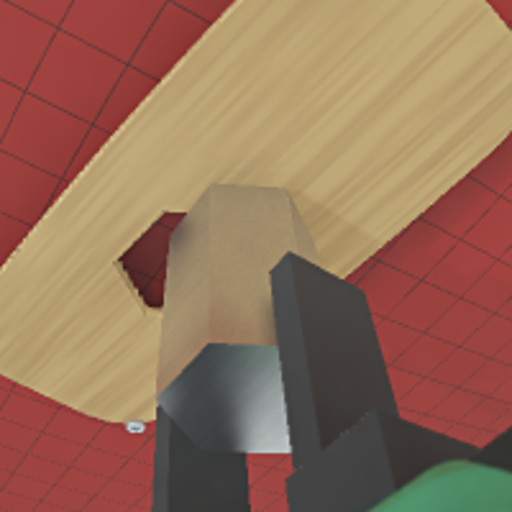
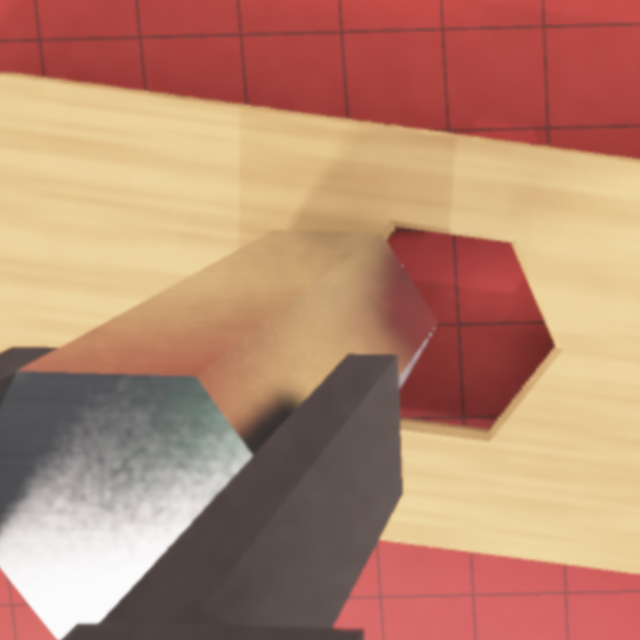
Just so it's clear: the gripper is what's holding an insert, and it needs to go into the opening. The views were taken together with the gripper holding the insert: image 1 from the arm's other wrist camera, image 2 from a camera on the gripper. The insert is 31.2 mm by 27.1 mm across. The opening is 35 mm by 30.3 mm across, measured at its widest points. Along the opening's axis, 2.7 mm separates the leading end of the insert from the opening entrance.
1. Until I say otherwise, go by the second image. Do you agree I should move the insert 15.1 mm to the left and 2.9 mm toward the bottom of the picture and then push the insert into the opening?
Not yet. That move goes the wrong way. Swing the insert's back end 5° toward the top of the picture, pivoting on its leading end. Turn it 7° clockwise, as seen from its back end. Move the insert 15.1 mm to the right and 2.9 mm toward the bottom of the picture. Then slide it straight in.
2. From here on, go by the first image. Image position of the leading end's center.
[243, 239]
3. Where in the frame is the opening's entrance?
[194, 271]
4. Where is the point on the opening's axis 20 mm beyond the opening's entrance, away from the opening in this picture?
[198, 336]
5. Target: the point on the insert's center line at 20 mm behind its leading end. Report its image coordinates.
[246, 300]
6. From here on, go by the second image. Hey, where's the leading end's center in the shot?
[333, 319]
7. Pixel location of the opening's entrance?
[440, 333]
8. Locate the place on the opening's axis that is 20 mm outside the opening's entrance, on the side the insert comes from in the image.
[400, 382]
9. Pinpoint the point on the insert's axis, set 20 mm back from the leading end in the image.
[266, 381]
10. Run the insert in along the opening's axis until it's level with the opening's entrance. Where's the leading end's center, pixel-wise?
[340, 314]
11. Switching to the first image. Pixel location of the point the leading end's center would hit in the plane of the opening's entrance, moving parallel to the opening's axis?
[241, 231]
